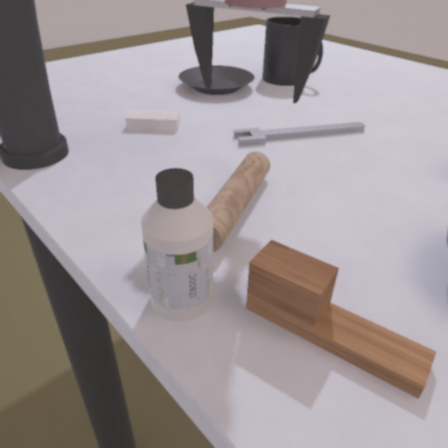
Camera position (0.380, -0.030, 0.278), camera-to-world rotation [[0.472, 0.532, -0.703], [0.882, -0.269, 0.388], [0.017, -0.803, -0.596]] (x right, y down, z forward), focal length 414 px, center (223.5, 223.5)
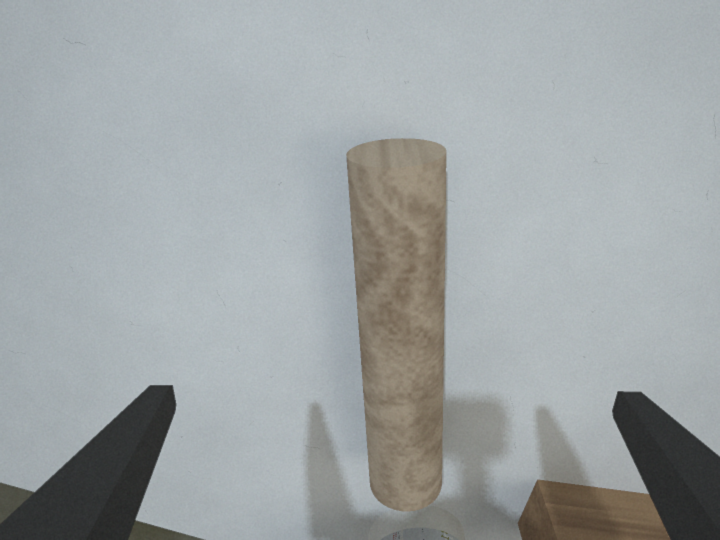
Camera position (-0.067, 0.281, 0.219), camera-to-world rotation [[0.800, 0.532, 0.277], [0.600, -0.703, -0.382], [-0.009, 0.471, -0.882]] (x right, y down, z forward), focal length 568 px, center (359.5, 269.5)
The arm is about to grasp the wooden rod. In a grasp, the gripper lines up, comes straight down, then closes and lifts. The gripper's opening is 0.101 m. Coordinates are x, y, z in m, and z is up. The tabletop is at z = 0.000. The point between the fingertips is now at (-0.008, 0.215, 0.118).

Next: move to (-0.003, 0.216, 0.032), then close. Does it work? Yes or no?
No

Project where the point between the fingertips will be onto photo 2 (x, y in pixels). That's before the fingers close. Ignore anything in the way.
(398, 245)

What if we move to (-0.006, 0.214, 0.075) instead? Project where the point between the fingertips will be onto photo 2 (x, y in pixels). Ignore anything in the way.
(390, 307)

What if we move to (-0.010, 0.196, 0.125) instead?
(340, 466)
